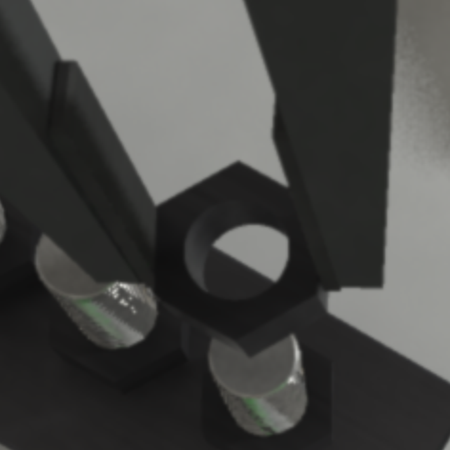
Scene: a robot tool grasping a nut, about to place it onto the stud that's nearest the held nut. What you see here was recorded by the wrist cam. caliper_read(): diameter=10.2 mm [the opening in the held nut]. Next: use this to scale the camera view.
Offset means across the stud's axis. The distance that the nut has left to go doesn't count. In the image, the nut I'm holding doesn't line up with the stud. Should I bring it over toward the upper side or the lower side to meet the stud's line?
lower
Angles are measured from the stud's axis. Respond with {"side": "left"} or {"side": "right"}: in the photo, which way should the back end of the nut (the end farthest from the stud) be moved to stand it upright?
{"side": "right"}
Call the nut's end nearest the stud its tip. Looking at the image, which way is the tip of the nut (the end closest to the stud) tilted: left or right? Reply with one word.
right
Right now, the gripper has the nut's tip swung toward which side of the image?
Right
